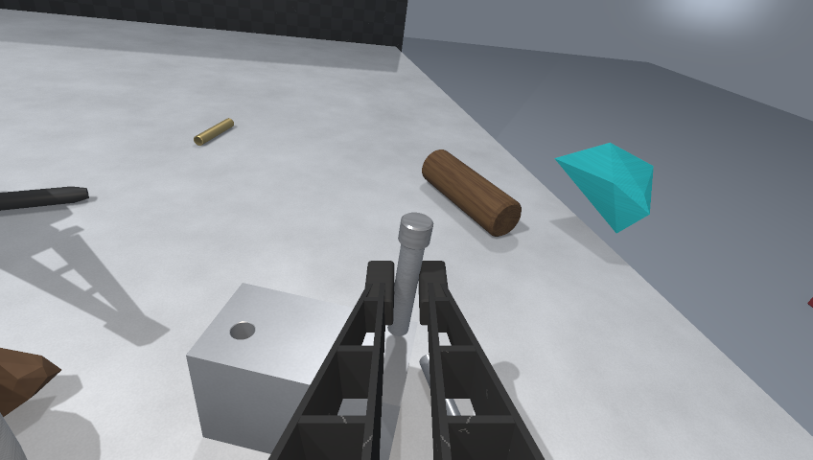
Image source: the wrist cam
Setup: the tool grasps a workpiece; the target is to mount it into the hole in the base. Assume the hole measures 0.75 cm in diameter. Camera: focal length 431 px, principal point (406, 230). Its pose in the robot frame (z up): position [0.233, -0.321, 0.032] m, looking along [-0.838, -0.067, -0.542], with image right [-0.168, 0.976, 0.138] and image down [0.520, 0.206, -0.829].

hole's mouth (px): (242, 330)
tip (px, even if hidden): (397, 329)
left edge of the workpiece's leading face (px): (389, 329)
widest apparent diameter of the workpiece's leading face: 18 px
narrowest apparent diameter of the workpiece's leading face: 13 px
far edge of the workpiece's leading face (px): (396, 322)
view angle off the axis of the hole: 44 degrees
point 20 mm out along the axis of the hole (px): (238, 282)
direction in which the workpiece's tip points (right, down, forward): [-0.14, 0.83, 0.54]
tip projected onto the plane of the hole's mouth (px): (396, 336)
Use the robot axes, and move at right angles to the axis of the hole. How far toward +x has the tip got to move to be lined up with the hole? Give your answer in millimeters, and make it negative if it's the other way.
12
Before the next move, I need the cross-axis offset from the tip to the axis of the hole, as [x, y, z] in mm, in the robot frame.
[12.2, -48.3, 0.0]
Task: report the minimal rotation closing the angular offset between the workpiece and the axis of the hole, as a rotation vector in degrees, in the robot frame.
[0, 0, 0]
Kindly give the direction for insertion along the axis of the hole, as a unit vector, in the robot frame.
[0.00, 0.00, -1.00]
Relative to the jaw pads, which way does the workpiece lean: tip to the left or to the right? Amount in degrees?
left, 8 degrees
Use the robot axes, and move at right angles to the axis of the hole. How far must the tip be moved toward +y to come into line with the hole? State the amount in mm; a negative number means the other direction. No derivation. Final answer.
-48
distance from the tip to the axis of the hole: 50 mm
